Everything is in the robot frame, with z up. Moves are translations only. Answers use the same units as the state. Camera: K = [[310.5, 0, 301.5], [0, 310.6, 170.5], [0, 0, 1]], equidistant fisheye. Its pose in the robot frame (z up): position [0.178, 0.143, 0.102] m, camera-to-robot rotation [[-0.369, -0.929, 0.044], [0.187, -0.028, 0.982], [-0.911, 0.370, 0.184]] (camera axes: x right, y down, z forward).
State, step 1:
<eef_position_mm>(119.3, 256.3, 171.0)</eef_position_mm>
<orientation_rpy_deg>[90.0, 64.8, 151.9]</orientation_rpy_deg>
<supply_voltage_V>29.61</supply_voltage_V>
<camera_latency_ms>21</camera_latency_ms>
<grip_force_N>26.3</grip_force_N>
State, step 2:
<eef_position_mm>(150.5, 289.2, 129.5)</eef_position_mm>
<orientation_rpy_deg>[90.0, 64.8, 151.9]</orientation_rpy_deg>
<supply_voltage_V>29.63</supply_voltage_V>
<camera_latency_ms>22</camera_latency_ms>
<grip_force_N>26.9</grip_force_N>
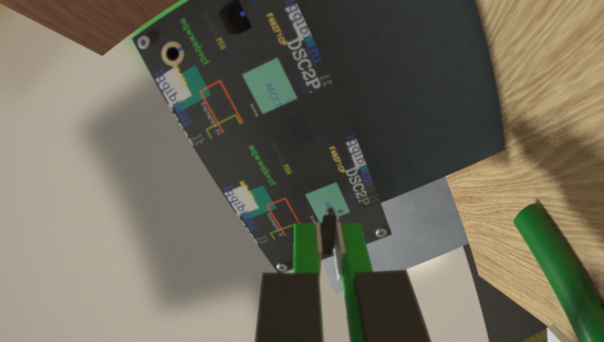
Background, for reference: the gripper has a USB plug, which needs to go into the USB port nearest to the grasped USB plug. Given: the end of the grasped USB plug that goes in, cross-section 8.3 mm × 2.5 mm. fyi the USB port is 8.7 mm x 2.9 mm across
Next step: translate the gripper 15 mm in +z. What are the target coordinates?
(150.5, 289.2, 144.5)
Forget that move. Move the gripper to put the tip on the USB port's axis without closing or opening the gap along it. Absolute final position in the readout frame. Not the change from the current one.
(148.8, 290.1, 128.7)
